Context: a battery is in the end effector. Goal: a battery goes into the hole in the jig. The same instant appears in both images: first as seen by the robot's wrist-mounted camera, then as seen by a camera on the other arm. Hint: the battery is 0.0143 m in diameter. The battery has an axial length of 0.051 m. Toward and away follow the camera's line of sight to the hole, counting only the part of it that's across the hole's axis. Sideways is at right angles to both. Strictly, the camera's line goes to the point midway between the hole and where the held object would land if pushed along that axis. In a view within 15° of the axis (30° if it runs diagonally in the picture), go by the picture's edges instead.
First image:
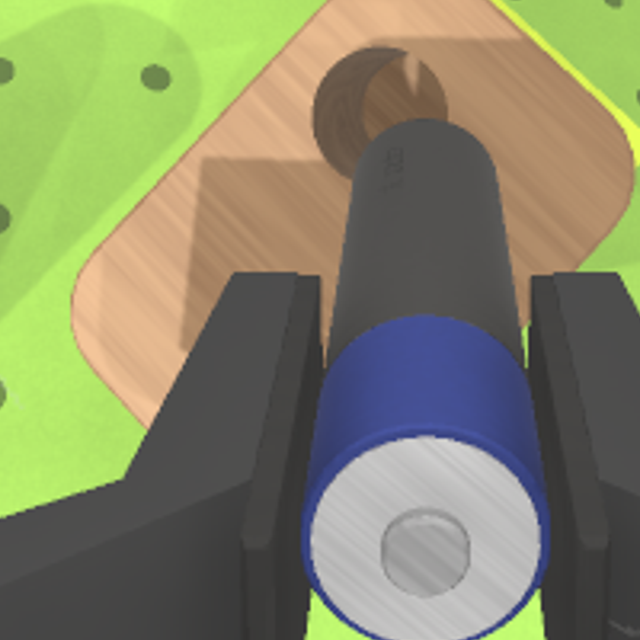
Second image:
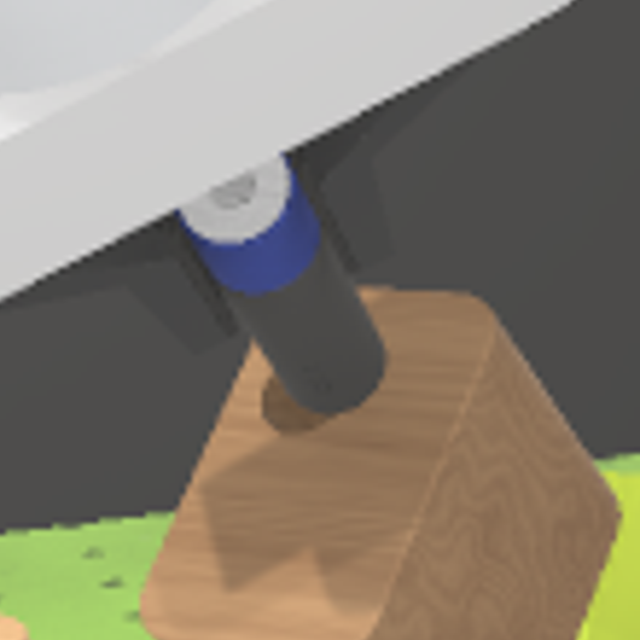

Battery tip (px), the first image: [425, 186]
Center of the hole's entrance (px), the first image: [379, 116]
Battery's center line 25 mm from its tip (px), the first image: [425, 316]
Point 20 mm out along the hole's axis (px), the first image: [343, 121]
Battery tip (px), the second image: [334, 365]
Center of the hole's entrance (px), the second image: [308, 388]
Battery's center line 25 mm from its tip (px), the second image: [288, 284]
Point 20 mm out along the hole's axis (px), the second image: [238, 301]
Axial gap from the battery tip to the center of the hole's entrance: 7.5 mm
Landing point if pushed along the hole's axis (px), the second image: [359, 397]
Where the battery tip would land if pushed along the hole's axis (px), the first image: [434, 180]
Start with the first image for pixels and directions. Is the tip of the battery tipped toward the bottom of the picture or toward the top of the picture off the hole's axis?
Up
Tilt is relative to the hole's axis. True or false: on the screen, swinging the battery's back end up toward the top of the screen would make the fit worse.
False
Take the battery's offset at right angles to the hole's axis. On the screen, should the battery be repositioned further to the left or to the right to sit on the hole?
It should be repositioned further to the left.
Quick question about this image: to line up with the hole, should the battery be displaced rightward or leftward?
It should be displaced leftward.
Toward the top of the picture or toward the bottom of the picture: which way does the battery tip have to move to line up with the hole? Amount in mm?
6.6 mm up
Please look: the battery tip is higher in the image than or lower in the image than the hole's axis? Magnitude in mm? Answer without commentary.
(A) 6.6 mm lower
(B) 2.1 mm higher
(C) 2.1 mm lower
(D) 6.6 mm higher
A
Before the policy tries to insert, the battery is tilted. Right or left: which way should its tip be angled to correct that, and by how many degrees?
Right, 7 degrees
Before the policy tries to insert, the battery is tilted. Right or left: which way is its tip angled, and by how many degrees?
Left, 7 degrees
